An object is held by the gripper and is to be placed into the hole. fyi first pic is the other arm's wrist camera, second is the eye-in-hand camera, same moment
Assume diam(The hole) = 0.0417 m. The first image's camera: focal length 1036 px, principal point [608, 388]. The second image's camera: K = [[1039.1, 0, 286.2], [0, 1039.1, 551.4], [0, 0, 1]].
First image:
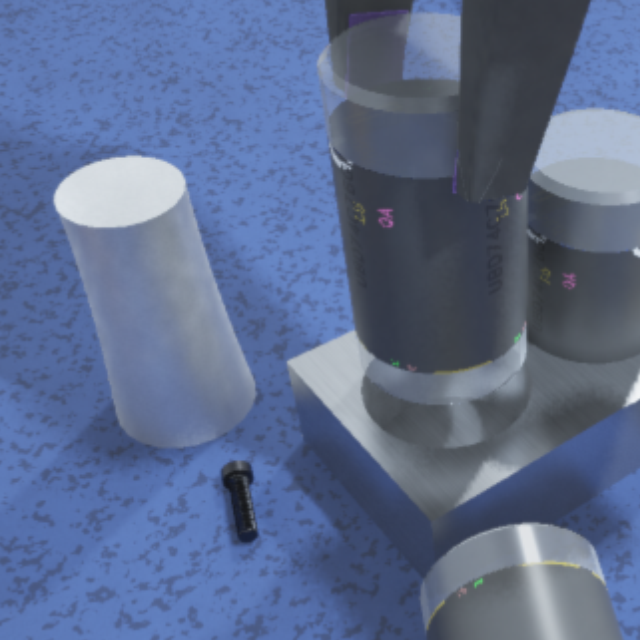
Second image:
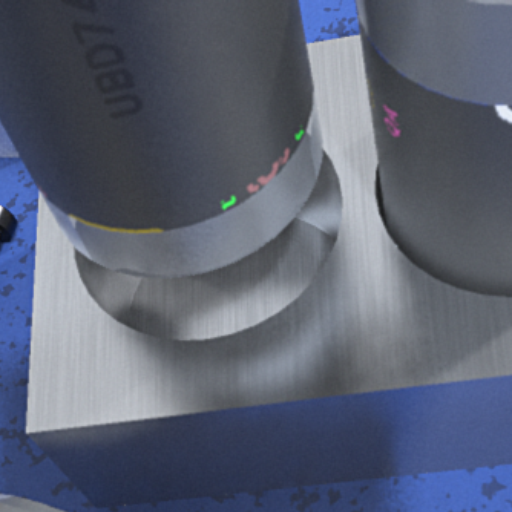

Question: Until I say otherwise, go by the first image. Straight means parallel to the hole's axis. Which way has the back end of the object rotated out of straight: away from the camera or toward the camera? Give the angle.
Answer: Away from the camera, 2°
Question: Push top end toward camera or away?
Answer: toward
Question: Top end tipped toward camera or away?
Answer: away
